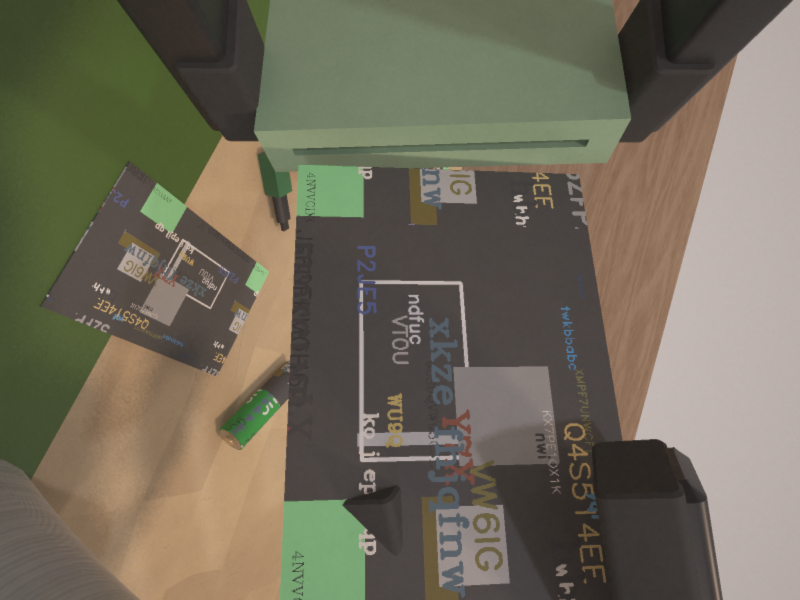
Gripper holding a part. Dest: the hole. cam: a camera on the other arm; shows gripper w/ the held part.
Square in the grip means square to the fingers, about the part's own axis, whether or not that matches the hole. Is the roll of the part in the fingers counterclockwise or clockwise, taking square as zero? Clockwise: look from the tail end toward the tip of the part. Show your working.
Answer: Across its tip, its midline runs from (306, 165) to (571, 174)
Square in the fingers, that would run from (325, 199) to (583, 135)
So it's rolled about 28° clockwise
Final answer: clockwise
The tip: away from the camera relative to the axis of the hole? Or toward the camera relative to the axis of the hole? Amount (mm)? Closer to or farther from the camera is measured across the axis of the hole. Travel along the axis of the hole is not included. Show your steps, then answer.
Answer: Tip at (442, 170), hole at (437, 147)
Gap along the axis ≈ 3.3 mm
Pushed straight in, it lands at (442, 155)
Its miss has a component of 7.9 px away from the camera
Scale that way ≈ 3.13 px/mm
Offset = 7.9 / 3.13 = 2.5 mm
Final answer: away, 2.5 mm
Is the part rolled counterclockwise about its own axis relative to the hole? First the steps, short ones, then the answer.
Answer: Across its tip, its midline runs from (306, 165) to (571, 174)
Matched to the hole, that would run from (309, 178) to (578, 161)
So it's rolled about 10° clockwise
Final answer: no
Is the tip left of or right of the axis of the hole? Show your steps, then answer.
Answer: Tip at (442, 170), hole at (437, 147)
Gap along the axis ≈ 3.3 mm
Pushed straight in, it lands at (442, 155)
Its miss has a component of 4.2 px right
Scale that way ≈ 5.27 px/mm
Offset = 4.2 / 5.27 = 0.8 mm
Final answer: right
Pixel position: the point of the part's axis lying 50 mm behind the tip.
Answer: (459, 441)
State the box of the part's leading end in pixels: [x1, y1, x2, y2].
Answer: [306, 164, 572, 175]
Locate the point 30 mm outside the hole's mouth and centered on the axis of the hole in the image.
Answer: (439, 298)
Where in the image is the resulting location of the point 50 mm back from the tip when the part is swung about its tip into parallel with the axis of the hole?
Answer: (447, 441)
